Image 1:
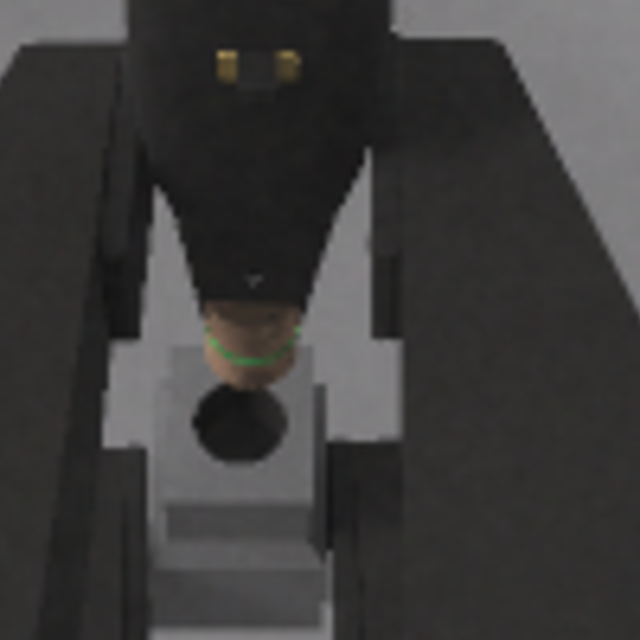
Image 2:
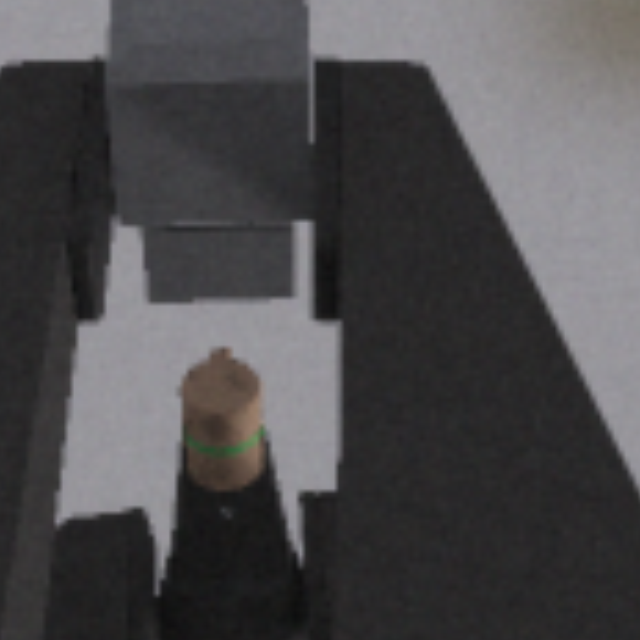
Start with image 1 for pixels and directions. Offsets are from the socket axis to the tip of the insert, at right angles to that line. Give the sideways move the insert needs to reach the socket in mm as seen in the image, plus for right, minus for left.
-0.7 mm
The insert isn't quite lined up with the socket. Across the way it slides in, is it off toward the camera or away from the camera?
toward
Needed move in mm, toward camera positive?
-1.5 mm
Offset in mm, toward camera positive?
1.5 mm
